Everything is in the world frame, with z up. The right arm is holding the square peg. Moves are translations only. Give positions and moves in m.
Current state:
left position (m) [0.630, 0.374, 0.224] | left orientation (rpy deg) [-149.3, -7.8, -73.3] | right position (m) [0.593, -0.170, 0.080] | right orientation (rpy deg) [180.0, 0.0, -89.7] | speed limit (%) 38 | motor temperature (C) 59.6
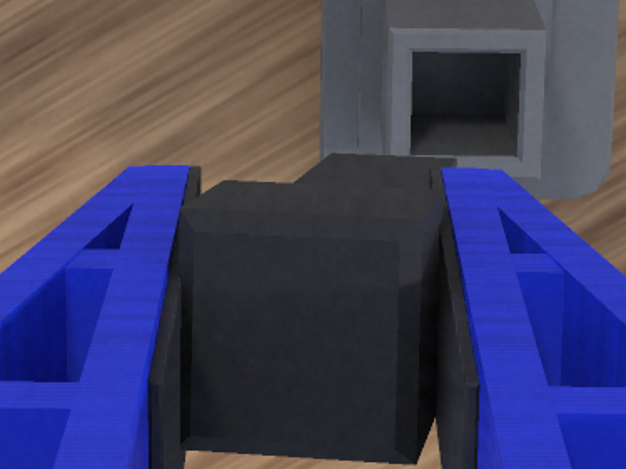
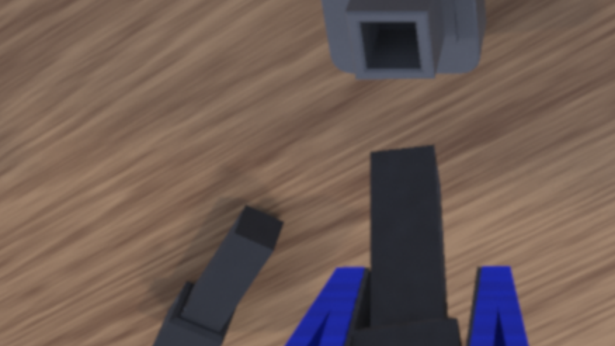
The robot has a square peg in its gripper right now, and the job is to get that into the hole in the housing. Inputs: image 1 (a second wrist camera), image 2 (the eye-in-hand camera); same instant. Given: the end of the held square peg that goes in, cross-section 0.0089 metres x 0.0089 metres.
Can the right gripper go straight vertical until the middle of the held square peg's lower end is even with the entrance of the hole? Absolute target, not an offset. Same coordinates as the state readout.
[0.593, -0.170, 0.050]
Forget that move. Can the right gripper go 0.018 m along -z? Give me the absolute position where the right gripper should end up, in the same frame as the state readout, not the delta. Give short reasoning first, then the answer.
Now at [0.593, -0.170, 0.080]
Move by [0.000, 0.000, -0.018]
x: 0.593 + 0.000 = 0.593
y: -0.170 + 0.000 = -0.170
z: 0.080 - 0.018 = 0.062
Answer: [0.593, -0.170, 0.062]
